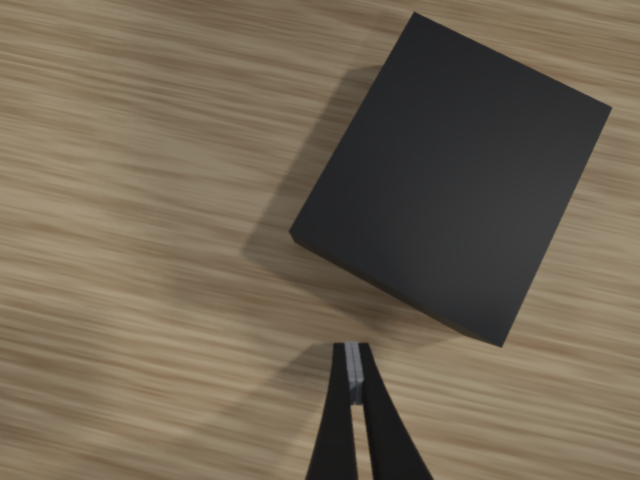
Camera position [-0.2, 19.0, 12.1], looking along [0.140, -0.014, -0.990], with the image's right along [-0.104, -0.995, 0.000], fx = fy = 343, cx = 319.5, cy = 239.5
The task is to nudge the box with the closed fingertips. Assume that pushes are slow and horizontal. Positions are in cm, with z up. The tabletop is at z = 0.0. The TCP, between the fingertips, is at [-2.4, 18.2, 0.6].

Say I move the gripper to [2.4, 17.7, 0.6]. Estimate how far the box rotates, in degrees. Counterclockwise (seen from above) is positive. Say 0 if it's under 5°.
-20

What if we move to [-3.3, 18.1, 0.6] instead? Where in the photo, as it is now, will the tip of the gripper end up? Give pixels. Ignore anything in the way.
[358, 382]

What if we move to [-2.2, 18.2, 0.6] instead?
[349, 348]
